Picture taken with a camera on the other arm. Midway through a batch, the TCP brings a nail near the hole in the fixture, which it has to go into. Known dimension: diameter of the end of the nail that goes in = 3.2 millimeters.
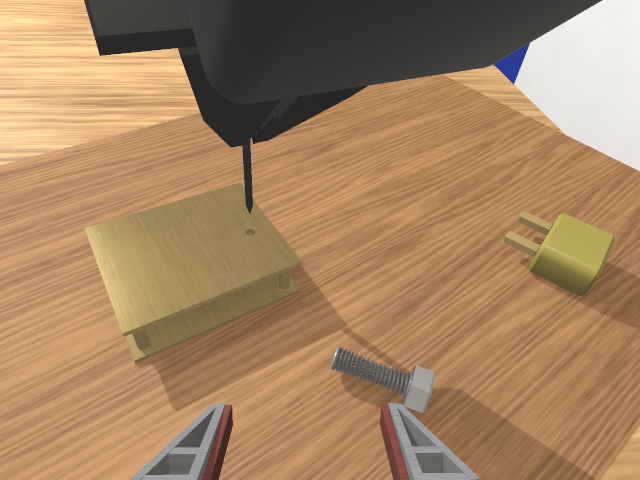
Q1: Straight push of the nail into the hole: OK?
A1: Yes. It's lined up and straight, so guide it straight in.

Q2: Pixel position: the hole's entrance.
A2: (250, 232)

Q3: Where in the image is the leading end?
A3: (249, 213)

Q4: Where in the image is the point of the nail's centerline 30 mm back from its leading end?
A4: (246, 156)

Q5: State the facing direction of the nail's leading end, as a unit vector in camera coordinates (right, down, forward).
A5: [-0.07, 0.72, 0.69]

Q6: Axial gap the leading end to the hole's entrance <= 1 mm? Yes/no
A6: No

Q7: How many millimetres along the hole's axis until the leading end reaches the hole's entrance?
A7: 11.9 mm

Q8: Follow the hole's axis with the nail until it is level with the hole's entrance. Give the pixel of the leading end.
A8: (250, 232)

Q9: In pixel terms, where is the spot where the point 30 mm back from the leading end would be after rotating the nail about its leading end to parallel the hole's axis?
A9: (246, 156)
